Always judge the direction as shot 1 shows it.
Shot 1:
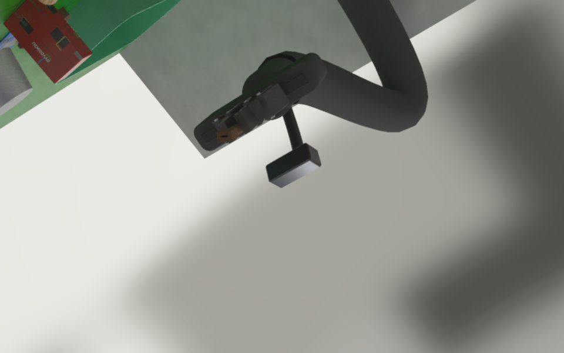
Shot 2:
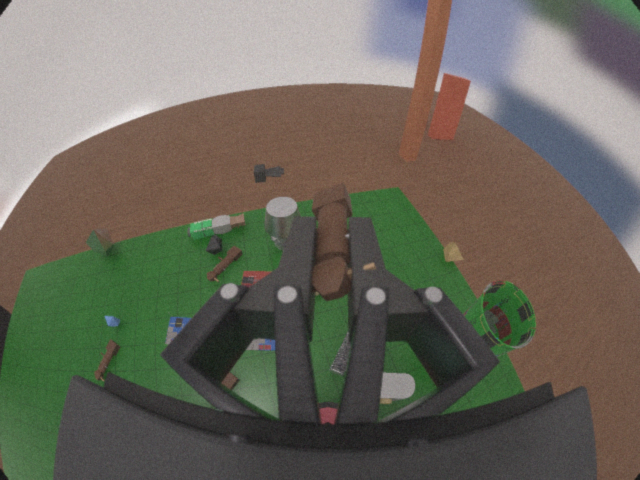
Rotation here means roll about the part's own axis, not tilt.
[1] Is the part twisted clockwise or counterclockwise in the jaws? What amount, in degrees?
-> 23.0 degrees clockwise

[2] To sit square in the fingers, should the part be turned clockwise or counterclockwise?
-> Counterclockwise
